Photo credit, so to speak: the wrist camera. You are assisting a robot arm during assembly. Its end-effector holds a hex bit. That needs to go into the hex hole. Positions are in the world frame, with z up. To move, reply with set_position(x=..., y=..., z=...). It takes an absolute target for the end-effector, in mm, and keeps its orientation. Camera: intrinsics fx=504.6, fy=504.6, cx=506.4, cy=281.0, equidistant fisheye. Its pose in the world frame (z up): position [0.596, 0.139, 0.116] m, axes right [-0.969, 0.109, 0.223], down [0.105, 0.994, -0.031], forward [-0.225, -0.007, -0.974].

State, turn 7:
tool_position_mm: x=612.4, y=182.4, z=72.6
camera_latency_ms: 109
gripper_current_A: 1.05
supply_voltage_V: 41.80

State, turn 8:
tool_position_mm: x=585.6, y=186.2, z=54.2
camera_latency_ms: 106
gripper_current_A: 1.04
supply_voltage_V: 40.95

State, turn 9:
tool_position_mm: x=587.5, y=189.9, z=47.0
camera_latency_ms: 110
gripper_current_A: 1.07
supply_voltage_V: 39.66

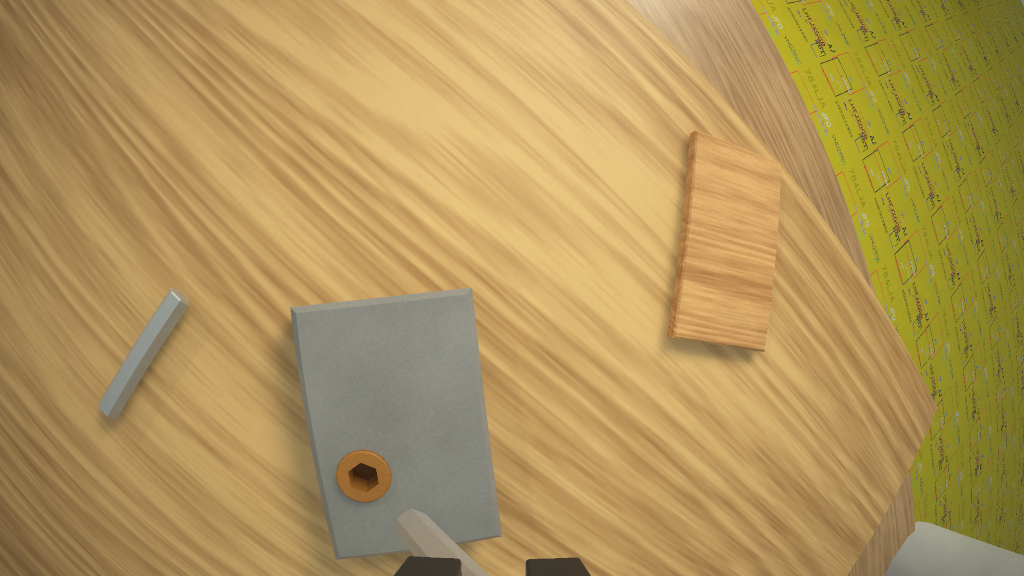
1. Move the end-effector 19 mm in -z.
set_position(x=587.5, y=189.9, z=28.0)

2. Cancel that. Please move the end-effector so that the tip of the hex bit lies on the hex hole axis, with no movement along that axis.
set_position(x=598.7, y=186.1, z=47.0)

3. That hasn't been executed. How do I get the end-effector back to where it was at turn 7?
set_position(x=612.4, y=182.4, z=72.6)
